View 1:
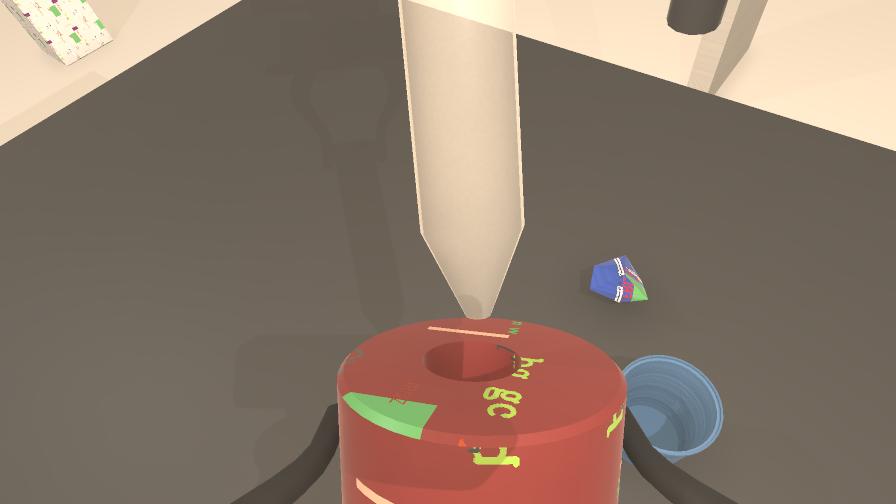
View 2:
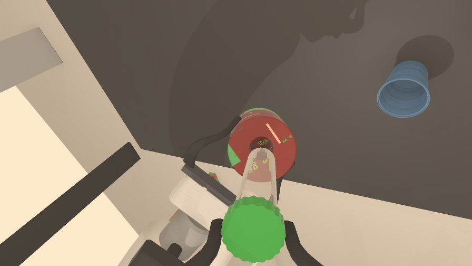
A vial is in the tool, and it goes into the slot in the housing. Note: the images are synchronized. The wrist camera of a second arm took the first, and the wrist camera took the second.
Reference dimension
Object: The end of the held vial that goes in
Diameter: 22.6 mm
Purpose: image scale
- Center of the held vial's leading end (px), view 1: (478, 314)
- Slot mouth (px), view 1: (472, 359)
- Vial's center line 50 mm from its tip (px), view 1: (462, 85)
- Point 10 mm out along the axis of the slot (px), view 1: (472, 319)
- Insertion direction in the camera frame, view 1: [0.00, 0.98, 0.20]
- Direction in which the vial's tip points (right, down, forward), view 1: [0.08, 0.97, 0.25]
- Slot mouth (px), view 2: (261, 148)
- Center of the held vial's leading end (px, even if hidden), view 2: (262, 154)
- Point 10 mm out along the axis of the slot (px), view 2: (262, 151)
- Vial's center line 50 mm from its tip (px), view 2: (259, 173)
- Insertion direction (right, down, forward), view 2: [0.03, -0.21, 0.98]
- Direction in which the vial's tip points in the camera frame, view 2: [0.13, -0.19, 0.97]
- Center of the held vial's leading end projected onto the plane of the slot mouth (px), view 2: (261, 150)
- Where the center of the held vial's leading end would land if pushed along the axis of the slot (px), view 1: (477, 362)
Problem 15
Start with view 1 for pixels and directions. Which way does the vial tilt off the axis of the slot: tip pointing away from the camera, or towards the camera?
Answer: Away
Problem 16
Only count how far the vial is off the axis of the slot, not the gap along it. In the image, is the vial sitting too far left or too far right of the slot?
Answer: Right
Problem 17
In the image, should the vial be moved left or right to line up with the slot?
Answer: Left
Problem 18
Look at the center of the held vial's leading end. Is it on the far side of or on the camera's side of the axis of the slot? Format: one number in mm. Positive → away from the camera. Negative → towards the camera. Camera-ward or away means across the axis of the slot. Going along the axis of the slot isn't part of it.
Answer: -1.6
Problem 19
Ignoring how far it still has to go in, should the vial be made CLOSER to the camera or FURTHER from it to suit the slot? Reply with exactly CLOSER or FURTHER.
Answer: FURTHER
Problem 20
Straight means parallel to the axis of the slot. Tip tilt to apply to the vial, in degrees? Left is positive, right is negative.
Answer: +5°
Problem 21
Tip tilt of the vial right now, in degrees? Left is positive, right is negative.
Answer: -5°
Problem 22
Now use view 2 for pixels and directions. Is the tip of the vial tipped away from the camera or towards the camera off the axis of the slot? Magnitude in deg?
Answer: Away, 2 deg
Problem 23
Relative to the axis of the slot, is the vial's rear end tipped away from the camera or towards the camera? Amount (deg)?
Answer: Towards, 2 deg
